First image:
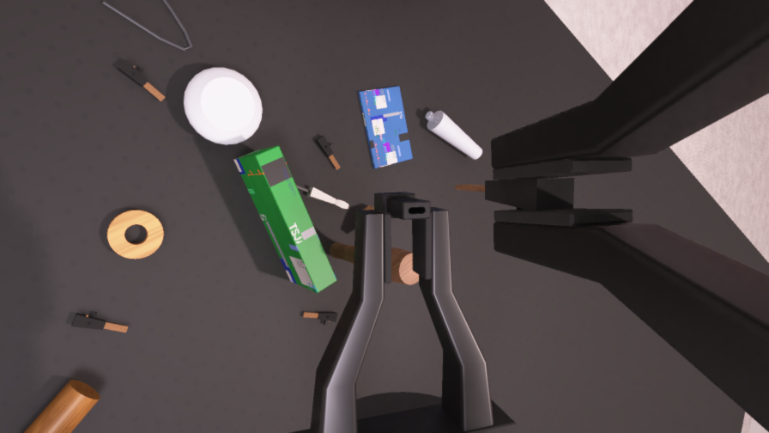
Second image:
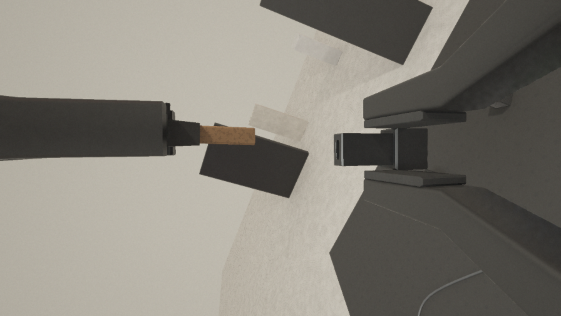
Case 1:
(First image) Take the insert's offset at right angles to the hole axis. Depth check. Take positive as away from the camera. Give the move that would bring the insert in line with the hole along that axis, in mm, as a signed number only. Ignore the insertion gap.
-3
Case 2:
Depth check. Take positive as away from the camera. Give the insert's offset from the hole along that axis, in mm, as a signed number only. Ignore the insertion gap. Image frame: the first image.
+3
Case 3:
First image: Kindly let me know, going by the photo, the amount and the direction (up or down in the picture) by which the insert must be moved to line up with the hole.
Down, 9 mm
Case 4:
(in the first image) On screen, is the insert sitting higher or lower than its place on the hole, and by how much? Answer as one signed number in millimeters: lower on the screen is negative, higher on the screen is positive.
+9 mm
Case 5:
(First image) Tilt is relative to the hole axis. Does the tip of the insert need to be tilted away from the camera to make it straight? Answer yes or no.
yes
